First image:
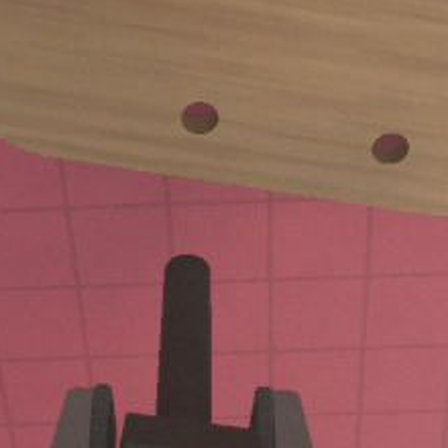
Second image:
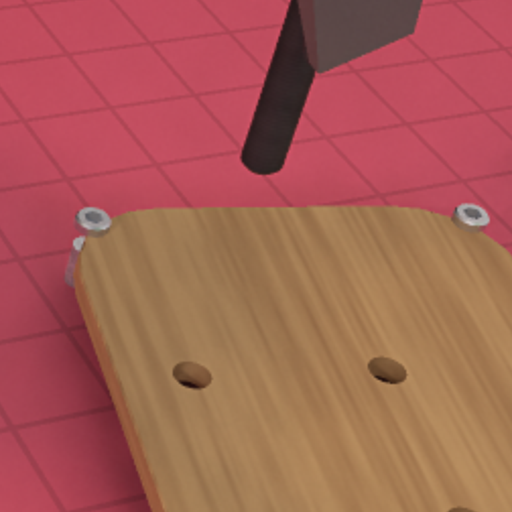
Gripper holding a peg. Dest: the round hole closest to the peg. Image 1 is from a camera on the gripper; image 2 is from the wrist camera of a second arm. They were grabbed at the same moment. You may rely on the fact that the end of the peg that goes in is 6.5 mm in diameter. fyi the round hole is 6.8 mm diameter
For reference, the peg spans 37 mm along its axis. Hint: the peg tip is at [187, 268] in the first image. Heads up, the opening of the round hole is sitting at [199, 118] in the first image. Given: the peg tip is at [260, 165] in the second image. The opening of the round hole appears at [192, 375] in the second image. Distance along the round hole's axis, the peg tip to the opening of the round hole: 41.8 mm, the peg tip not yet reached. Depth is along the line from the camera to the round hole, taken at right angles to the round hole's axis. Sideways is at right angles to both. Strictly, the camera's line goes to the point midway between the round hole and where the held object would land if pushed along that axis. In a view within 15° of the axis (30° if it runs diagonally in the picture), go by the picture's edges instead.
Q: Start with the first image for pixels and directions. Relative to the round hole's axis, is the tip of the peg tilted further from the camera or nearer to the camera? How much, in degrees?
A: Nearer, 1°
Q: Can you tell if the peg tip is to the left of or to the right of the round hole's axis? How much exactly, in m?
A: Left, 0.0017 m
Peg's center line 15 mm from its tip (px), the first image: [185, 345]
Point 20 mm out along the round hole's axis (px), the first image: [199, 181]
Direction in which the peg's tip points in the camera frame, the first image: [0.00, -0.50, 0.87]
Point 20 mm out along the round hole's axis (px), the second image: [224, 284]
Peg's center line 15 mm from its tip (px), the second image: [288, 79]
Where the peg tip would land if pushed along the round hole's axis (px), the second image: [188, 368]
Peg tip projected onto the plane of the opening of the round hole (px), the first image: [190, 117]
